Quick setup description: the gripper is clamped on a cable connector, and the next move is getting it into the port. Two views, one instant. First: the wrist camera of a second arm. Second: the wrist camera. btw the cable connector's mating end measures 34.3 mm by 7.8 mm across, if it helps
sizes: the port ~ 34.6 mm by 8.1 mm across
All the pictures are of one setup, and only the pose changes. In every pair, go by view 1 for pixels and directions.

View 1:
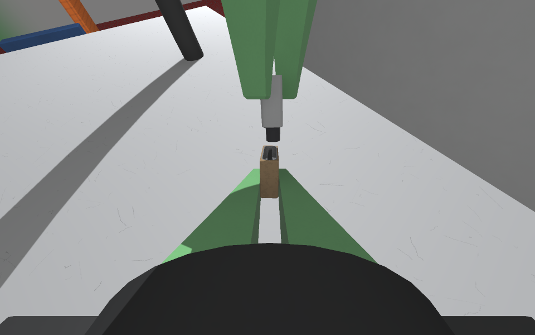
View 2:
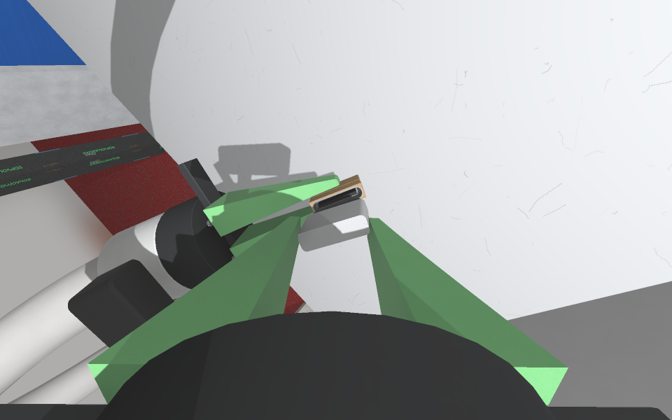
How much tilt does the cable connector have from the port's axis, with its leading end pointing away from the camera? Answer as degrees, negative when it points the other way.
+4

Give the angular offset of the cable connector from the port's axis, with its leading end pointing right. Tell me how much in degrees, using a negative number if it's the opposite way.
+3

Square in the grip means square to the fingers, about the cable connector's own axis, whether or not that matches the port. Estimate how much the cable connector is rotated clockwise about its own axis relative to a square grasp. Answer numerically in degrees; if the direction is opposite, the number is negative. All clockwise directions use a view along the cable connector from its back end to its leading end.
-21

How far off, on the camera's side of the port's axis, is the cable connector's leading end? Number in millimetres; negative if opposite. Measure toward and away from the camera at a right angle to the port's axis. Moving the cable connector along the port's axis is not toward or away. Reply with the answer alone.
+1

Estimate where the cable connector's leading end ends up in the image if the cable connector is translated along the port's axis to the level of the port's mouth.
(273, 152)

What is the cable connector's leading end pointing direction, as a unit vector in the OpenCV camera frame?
[0.04, 0.92, 0.40]

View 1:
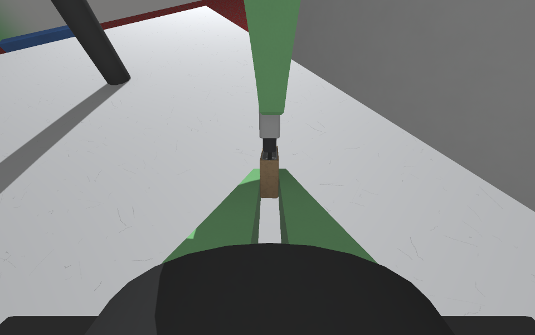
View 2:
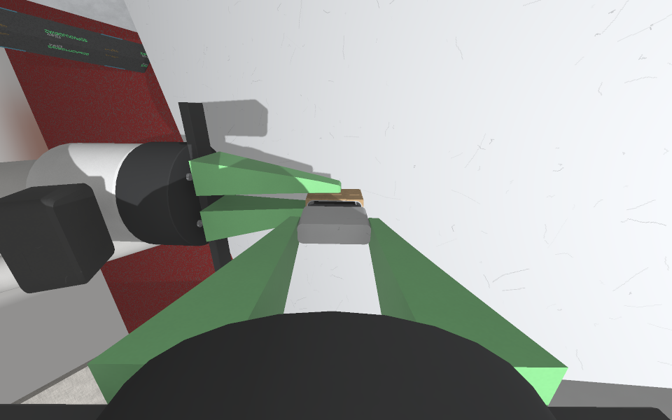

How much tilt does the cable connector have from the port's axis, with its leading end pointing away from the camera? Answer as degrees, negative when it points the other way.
0

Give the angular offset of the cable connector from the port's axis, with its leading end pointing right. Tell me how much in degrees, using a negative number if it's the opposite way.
0

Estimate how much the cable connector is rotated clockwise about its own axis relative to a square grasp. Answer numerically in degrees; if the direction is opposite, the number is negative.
0

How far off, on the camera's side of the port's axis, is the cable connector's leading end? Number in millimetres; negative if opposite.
0

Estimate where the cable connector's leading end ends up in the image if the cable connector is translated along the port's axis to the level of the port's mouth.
(270, 152)

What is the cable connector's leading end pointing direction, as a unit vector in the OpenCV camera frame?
[0.00, 0.94, 0.33]

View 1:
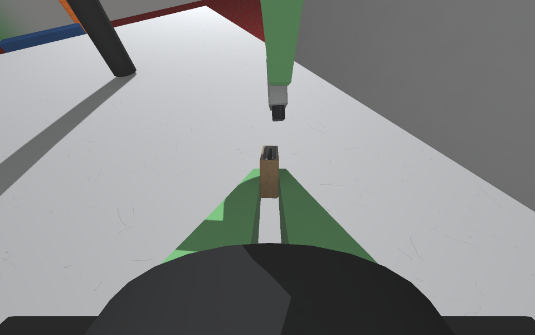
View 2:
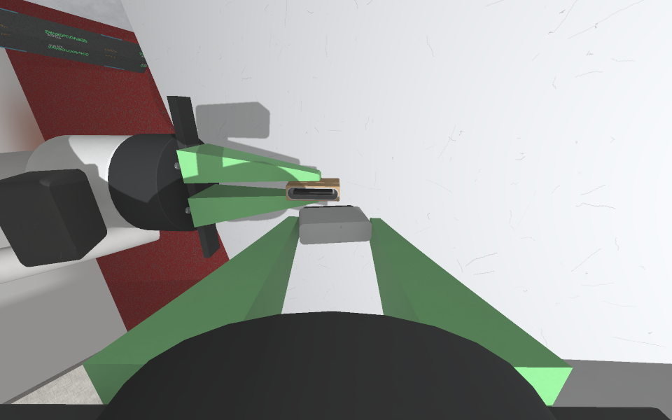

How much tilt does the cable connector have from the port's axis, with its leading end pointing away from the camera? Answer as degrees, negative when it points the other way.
-8

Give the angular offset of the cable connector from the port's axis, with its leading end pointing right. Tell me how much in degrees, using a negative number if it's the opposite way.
+3

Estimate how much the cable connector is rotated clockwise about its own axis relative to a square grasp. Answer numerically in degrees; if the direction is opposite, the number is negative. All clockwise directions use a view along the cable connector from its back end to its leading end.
0

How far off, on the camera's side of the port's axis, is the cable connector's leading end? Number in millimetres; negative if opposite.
-12

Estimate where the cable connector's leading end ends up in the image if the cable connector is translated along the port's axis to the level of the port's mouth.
(277, 147)

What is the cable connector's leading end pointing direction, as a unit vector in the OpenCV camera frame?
[0.05, 0.98, 0.19]

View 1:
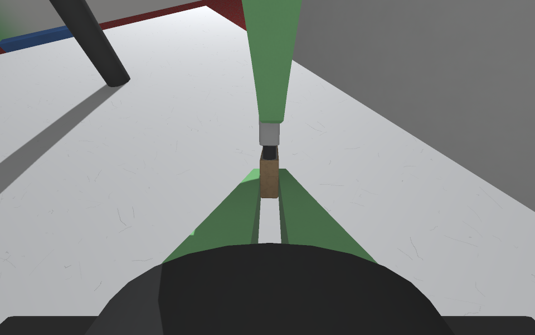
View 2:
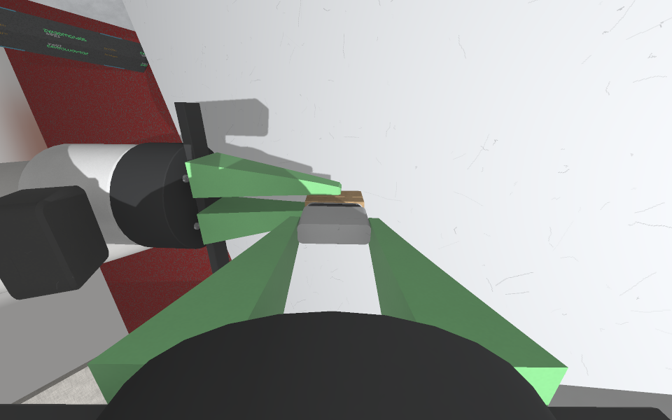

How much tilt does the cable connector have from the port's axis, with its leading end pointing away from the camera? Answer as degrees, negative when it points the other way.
0

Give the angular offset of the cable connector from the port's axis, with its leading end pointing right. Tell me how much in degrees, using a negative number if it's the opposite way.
0

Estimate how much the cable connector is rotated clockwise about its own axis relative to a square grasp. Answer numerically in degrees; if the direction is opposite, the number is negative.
0

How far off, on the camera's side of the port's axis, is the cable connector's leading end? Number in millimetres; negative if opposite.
0

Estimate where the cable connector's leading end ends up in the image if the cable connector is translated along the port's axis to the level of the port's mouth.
(269, 152)

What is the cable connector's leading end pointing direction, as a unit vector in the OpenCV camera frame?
[0.00, 0.94, 0.33]

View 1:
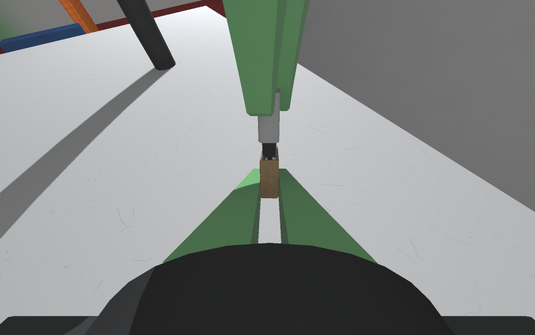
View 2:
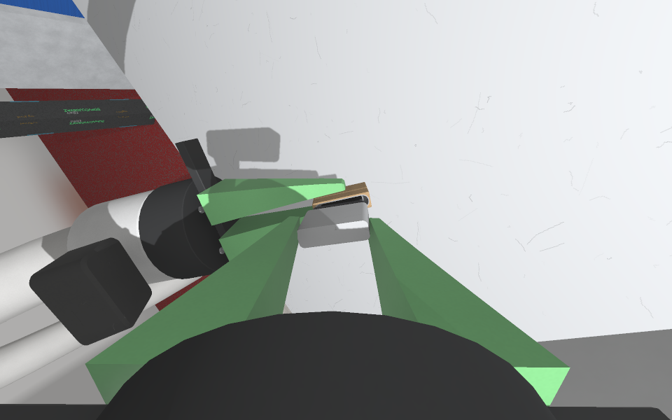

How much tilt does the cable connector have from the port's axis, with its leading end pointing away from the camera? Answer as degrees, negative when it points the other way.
+6

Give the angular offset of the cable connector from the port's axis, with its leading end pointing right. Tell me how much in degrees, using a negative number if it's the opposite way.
0

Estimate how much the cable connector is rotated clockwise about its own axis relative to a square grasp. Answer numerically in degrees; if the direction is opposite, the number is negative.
-13

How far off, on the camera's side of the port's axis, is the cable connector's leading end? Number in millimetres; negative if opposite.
+2

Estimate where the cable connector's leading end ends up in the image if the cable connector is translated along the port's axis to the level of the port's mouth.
(270, 153)

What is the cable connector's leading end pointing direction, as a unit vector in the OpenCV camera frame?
[0.00, 0.91, 0.42]

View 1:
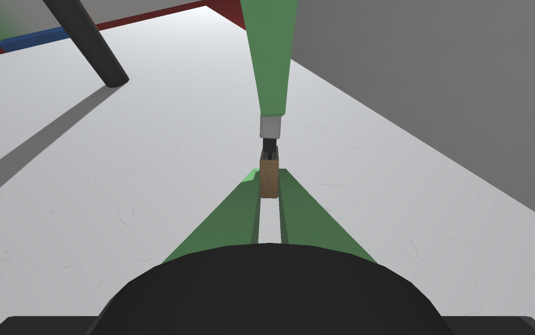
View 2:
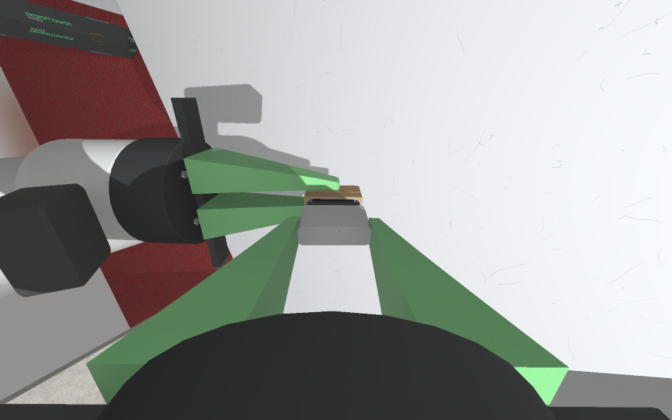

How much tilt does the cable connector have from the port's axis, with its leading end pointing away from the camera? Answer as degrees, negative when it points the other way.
-1

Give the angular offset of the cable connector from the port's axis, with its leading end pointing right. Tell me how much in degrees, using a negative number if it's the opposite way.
-3

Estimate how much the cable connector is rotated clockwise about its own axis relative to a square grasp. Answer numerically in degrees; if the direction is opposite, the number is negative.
0

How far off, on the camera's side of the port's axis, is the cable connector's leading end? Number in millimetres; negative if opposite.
0

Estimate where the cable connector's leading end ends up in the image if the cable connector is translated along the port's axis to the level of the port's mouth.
(269, 152)

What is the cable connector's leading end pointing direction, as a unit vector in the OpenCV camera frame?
[-0.05, 0.95, 0.31]
